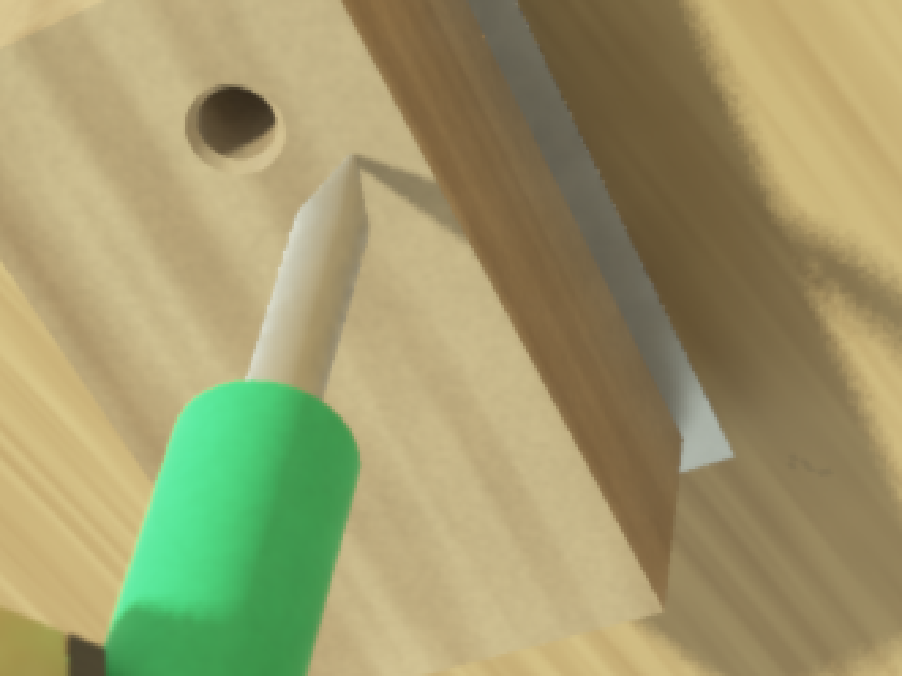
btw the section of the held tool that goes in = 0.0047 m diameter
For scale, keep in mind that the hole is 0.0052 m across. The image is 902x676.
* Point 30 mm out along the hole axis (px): [142, 437]
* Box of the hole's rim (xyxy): [195, 93, 275, 165]
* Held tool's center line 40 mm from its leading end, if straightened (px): [242, 592]
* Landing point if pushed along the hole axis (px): [352, 157]
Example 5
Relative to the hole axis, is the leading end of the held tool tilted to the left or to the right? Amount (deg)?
Right, 1 degree
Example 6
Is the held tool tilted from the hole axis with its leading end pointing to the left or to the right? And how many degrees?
Right, 1 degree
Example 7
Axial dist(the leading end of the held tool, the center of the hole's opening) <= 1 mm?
Yes
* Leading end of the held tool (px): [352, 158]
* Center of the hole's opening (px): [235, 129]
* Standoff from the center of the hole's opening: 0.2 mm
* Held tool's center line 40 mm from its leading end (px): [221, 607]
